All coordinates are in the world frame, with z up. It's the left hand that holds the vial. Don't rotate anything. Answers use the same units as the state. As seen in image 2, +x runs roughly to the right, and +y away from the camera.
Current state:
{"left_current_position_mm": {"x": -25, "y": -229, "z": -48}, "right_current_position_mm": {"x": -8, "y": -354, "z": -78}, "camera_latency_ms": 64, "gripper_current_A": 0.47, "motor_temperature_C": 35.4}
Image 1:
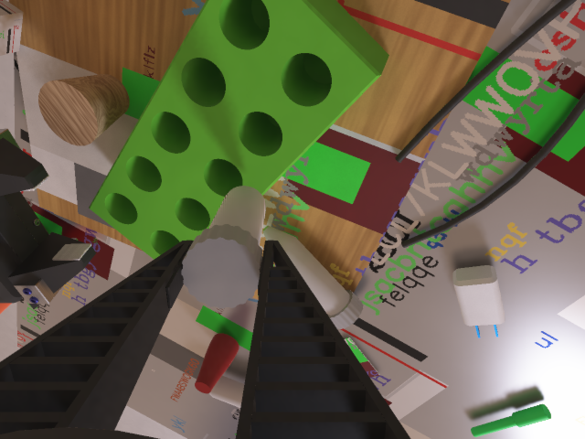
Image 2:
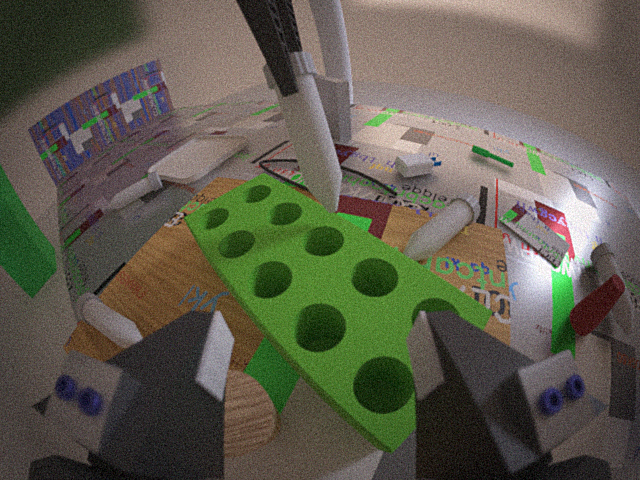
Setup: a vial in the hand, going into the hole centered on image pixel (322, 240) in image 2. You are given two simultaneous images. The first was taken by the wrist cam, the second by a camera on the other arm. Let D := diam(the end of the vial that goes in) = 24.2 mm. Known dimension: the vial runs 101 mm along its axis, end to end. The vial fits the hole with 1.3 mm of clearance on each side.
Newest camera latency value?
64 ms
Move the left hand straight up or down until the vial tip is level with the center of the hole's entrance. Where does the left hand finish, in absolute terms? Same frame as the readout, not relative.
{"x": -25, "y": -229, "z": -56}
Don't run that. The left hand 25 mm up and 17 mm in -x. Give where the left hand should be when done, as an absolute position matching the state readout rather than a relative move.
{"x": -42, "y": -229, "z": -23}
